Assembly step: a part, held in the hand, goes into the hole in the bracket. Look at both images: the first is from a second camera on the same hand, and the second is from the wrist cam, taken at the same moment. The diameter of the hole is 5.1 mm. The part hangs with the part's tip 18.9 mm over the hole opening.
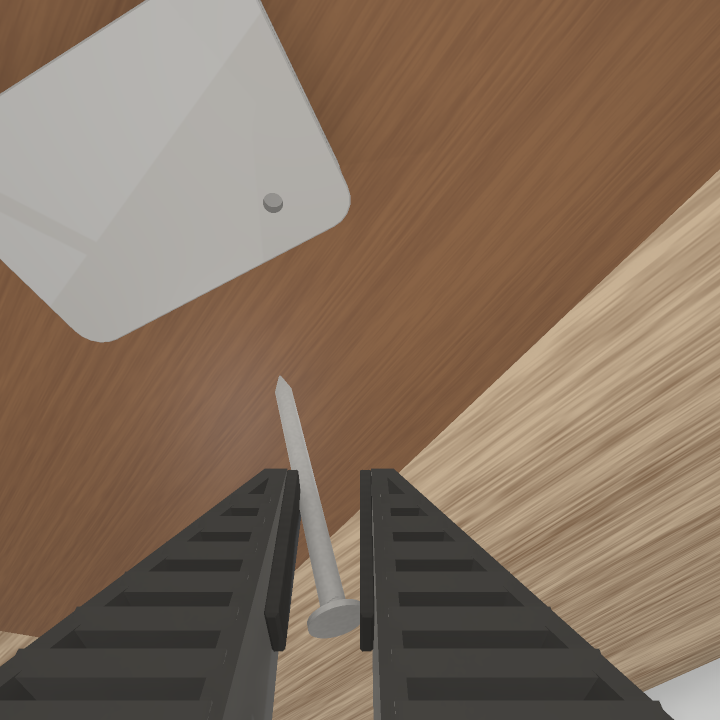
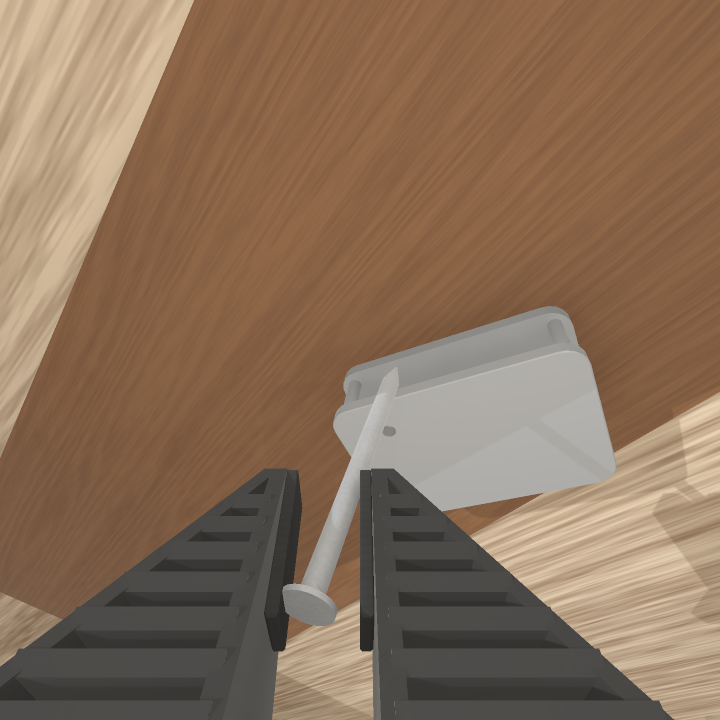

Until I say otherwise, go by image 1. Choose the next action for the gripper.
Tilt the part's back end 8° left, pivoting on its leading end. Shift the part 2.8 mm left and 40.8 mm towards the camera. Then slide it straight in.
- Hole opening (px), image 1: (273, 203)
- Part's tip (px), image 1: (280, 376)
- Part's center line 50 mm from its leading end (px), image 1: (316, 532)
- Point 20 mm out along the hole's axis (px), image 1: (271, 230)
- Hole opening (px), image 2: (388, 431)
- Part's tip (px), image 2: (396, 368)
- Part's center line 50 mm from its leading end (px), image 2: (339, 519)
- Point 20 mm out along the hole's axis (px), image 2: (383, 474)
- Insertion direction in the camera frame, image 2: [0.13, -0.57, 0.81]
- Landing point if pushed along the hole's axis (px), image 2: (400, 331)
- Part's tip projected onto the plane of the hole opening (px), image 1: (280, 339)
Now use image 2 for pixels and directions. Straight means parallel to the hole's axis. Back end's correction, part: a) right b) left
a
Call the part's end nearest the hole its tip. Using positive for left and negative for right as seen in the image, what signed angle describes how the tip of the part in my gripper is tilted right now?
-8°
